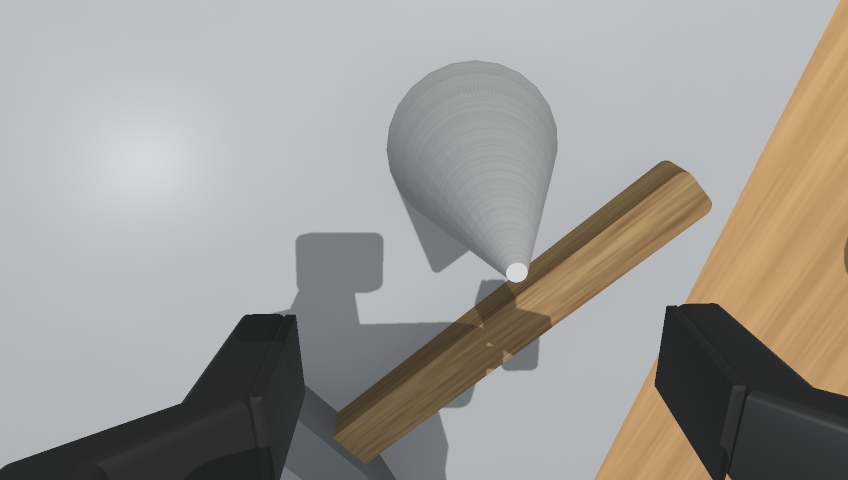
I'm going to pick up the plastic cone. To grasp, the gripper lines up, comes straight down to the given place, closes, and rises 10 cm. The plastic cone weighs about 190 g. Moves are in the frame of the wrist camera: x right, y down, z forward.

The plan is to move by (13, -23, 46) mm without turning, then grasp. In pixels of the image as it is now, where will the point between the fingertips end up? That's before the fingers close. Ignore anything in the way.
(509, 234)

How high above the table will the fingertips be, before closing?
106 mm

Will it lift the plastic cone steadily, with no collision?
Yes

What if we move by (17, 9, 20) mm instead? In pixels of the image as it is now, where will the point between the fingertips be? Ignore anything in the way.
(544, 374)

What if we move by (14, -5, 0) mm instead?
(550, 324)

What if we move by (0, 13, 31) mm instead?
(467, 378)

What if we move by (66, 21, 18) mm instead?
(764, 428)

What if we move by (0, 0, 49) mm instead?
(463, 316)

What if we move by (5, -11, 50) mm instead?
(480, 277)

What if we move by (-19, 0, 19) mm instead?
(389, 334)
